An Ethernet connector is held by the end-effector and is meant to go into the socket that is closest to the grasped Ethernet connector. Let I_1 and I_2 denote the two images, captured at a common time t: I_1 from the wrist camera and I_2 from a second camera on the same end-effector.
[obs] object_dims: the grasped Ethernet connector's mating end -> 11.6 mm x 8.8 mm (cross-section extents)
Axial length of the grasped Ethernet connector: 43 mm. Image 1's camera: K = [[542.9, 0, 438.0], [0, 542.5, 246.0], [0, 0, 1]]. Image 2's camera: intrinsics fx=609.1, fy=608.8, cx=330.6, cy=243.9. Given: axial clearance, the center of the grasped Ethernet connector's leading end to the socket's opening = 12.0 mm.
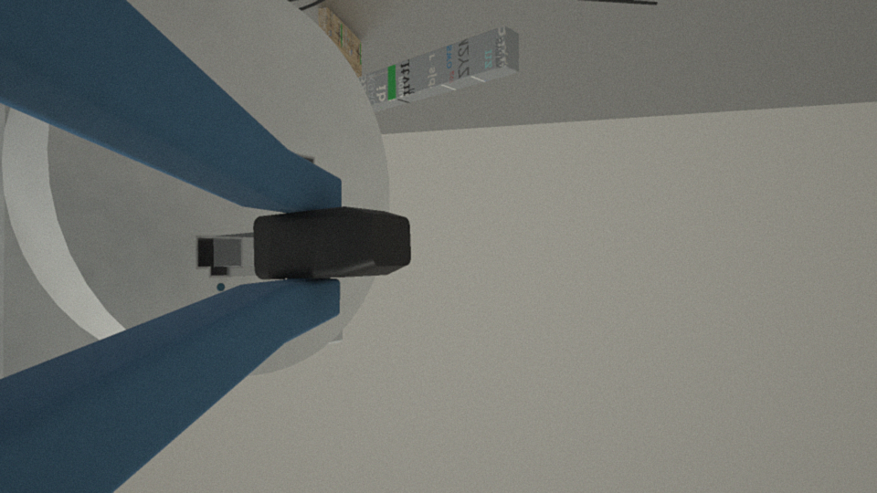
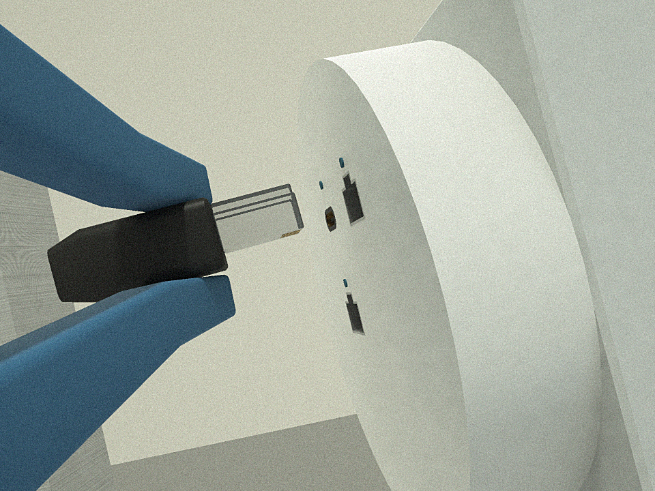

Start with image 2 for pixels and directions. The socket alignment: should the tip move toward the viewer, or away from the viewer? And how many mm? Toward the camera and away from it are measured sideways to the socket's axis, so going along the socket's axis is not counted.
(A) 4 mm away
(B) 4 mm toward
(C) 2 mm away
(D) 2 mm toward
A
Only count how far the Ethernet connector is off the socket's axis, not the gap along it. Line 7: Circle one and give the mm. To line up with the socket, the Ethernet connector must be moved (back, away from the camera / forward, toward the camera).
Back, away from the camera, 4 mm
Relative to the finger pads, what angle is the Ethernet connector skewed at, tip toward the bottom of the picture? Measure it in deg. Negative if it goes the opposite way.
-4
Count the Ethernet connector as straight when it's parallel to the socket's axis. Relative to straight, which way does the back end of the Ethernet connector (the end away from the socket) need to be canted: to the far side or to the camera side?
Camera side
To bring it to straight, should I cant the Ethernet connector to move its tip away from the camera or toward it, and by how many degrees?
Tip away from the camera, 3°
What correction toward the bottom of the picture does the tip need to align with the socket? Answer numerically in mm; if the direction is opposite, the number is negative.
0
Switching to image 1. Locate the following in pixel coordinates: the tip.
[235, 251]
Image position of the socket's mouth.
[220, 252]
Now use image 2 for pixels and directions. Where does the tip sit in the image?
[297, 213]
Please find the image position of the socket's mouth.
[352, 203]
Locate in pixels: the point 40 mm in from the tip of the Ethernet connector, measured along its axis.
[80, 271]
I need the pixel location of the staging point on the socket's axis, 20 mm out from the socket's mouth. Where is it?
[253, 225]
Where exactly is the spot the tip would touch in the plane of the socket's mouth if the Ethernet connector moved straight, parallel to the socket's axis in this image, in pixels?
[357, 200]
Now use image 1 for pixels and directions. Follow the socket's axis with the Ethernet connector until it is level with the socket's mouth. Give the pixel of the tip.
[203, 252]
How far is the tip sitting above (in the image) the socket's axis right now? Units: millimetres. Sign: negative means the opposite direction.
0
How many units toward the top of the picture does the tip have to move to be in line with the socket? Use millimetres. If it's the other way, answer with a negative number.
0
